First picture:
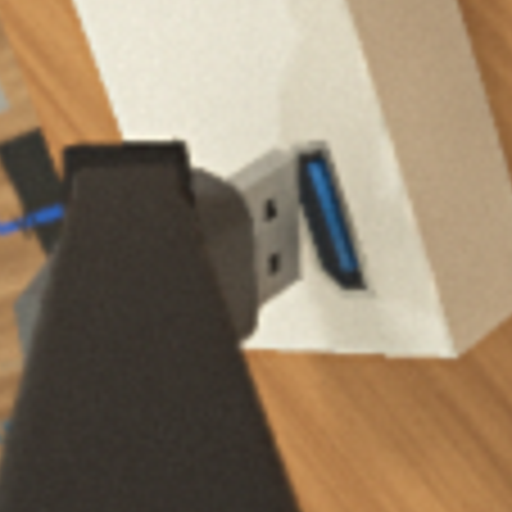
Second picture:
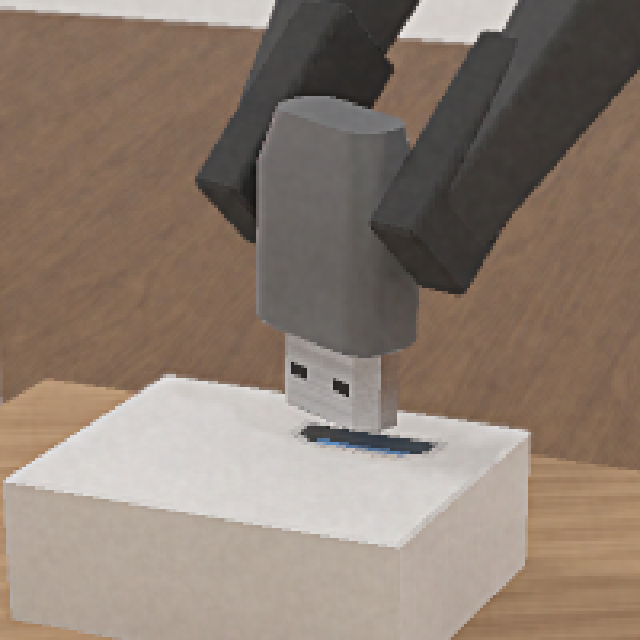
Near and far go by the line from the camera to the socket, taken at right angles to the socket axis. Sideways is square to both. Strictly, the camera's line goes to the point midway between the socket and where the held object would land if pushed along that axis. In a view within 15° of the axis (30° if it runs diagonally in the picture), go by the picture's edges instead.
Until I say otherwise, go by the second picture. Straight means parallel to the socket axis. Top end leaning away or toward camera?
toward
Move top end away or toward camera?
away
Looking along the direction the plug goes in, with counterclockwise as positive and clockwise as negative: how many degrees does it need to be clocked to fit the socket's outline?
22°
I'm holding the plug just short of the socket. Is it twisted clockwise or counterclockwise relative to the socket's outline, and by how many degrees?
Clockwise, 22 degrees.
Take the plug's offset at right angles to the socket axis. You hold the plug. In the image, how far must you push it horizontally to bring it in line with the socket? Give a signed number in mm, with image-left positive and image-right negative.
-3.2 mm
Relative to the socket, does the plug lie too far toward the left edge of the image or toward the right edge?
It lies too far toward the left edge.
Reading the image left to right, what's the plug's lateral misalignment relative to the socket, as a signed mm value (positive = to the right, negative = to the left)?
-3.2 mm
